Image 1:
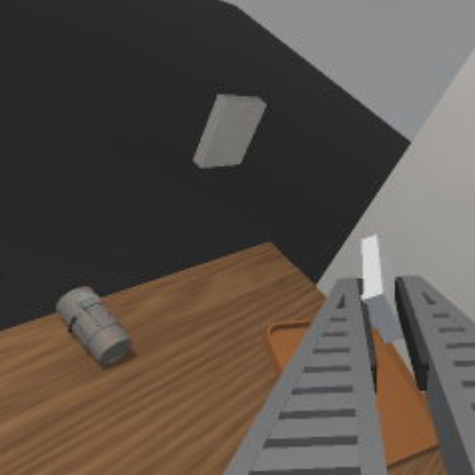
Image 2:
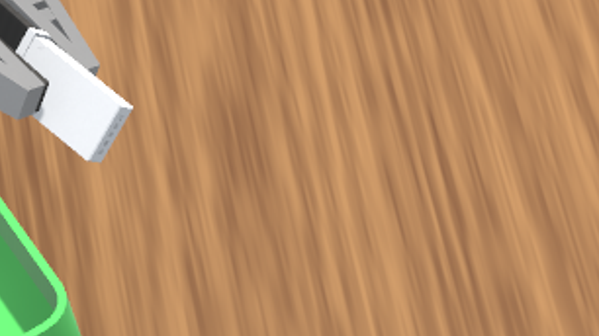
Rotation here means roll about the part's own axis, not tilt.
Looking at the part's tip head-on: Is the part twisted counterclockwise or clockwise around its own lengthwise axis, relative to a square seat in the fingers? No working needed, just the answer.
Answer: Clockwise
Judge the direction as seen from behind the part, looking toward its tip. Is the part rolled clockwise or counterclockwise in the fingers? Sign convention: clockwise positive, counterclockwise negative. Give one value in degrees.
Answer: -22.9
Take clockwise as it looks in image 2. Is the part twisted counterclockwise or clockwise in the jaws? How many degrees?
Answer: 22.9 degrees clockwise
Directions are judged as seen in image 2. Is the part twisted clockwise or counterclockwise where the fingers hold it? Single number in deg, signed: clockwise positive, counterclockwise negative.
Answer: 22.9
